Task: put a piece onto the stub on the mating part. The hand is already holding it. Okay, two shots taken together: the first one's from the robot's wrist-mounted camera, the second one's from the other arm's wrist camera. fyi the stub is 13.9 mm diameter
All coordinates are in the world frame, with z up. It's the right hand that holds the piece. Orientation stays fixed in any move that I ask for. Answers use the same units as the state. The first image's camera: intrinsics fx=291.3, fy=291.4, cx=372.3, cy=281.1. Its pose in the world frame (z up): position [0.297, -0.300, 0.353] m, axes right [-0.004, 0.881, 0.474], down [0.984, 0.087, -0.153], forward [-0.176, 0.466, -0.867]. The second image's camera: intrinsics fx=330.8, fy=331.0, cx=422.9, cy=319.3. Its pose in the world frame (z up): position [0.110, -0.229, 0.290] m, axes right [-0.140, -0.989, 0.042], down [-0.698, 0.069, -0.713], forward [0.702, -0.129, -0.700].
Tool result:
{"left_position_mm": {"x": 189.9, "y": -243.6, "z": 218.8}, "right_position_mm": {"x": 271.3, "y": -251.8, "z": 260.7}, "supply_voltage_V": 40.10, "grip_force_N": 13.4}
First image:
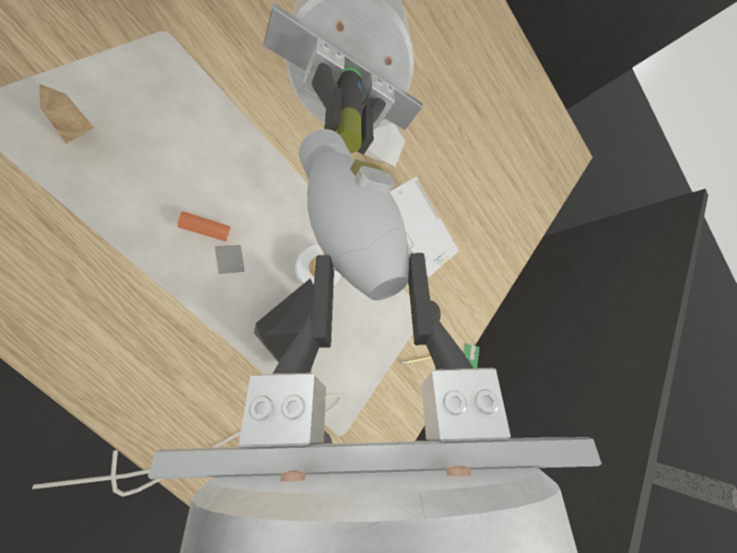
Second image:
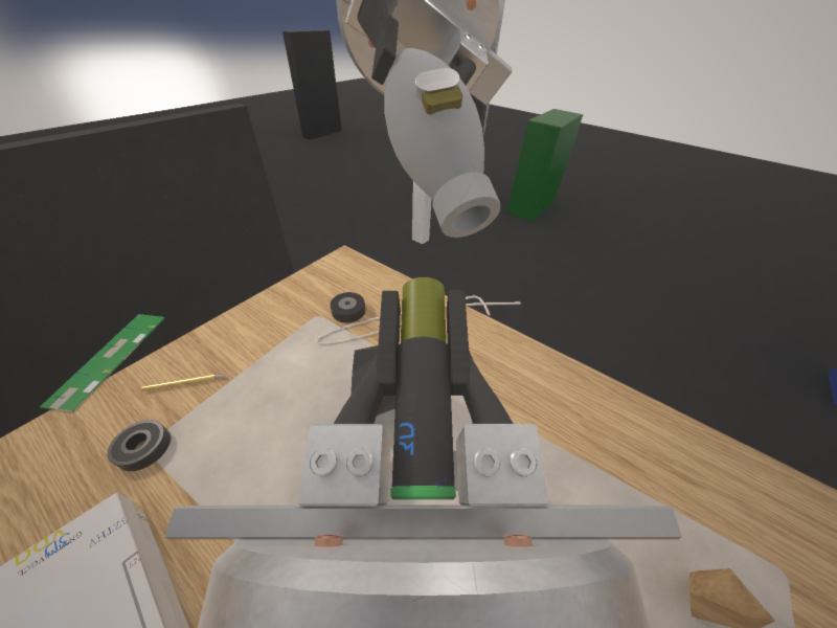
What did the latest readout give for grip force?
13.4 N

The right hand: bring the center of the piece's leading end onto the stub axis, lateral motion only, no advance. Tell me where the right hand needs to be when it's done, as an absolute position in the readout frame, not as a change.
{"x": 275.4, "y": -235.6, "z": 254.0}
